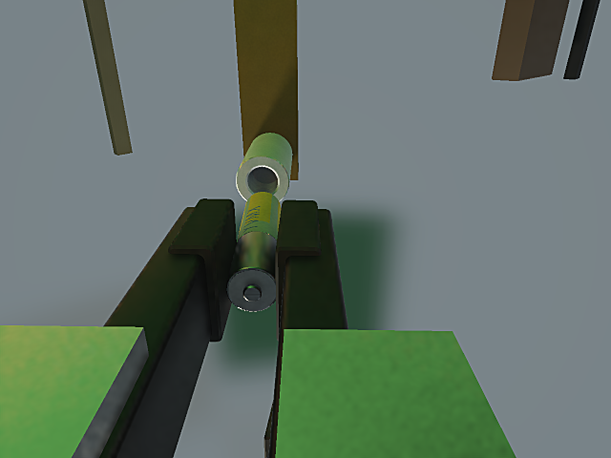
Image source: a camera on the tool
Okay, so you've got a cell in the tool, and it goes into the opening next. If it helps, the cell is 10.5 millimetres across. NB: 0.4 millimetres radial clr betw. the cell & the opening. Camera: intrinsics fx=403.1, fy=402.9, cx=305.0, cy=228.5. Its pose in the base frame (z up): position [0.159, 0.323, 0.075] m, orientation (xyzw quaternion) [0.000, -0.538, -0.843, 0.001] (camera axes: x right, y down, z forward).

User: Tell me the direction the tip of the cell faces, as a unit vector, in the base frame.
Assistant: [0.05, 1.00, 0.00]
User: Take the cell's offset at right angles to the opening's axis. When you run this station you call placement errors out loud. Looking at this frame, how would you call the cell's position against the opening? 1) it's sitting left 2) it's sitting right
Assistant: 2
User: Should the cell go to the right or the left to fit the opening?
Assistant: It should go to the left.
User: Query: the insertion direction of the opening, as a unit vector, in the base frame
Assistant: [0.00, 1.00, 0.00]
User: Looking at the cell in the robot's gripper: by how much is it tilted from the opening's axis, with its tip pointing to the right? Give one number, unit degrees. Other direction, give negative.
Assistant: -2
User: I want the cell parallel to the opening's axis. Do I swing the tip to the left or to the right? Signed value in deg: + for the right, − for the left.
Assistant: 2
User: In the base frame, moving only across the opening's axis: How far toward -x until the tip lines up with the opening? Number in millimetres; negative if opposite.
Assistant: -3.2
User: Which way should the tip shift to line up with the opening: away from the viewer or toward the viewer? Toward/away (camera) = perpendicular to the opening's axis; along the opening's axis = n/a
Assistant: away
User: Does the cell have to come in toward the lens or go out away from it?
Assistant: out
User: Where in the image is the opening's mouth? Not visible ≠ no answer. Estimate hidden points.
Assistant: (262, 182)
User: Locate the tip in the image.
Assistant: (263, 208)
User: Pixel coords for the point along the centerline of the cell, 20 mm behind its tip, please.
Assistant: (259, 237)
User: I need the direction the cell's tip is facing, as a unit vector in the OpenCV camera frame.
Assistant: [-0.05, -0.42, 0.91]
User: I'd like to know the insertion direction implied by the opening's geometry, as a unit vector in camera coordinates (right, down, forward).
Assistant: [0.00, -0.42, 0.91]
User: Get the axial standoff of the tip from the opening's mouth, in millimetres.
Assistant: 30.9
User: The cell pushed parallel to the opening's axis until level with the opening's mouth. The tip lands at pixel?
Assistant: (271, 176)
